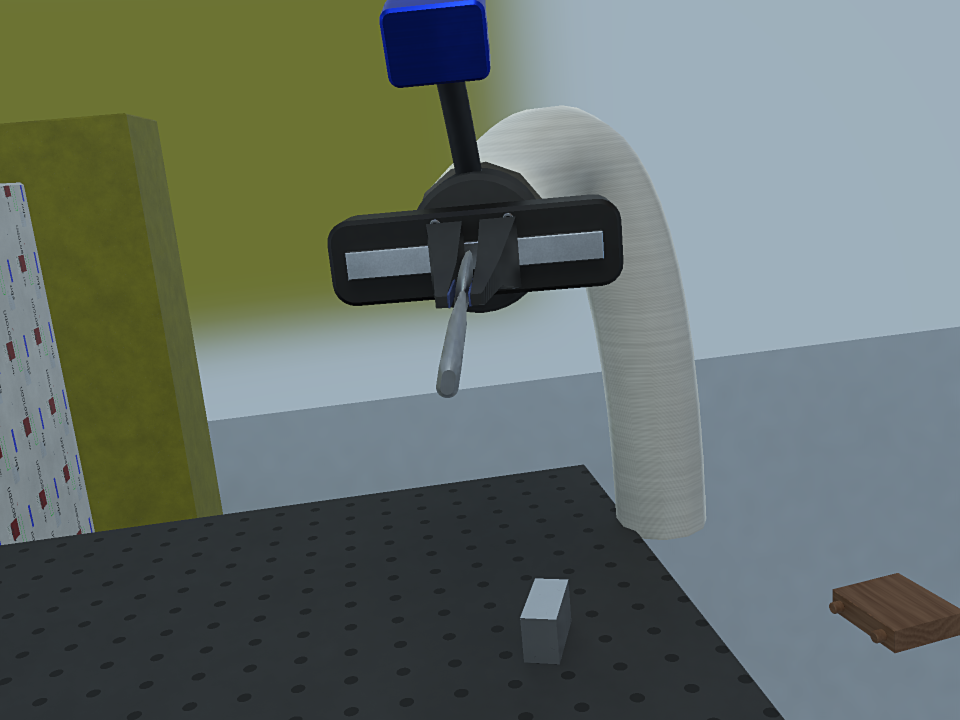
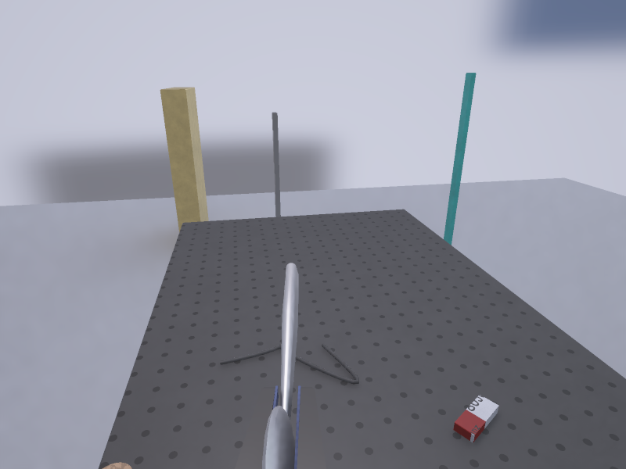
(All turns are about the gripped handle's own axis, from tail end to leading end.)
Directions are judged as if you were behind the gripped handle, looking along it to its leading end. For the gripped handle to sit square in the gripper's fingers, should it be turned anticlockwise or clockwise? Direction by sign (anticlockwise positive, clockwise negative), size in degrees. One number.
-14
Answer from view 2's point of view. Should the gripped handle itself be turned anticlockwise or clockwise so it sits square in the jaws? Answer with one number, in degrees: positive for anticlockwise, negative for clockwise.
-14
